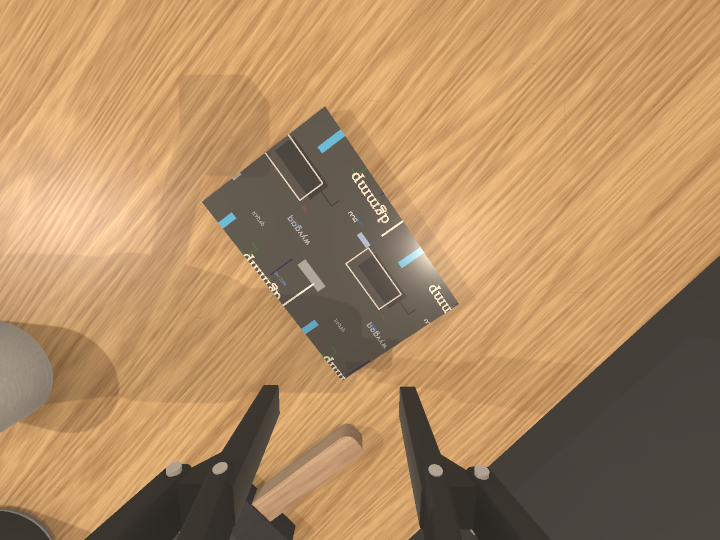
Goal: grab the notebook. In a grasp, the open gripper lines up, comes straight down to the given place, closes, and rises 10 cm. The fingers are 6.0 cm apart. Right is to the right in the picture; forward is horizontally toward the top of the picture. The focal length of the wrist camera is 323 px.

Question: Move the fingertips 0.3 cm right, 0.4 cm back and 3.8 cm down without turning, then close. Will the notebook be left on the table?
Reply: Yes

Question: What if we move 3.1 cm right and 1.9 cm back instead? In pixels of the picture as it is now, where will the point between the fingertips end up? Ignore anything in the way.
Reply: [399, 434]

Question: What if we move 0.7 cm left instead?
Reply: [325, 400]

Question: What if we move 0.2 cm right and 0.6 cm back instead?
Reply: [342, 411]

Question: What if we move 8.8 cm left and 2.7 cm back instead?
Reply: [170, 448]
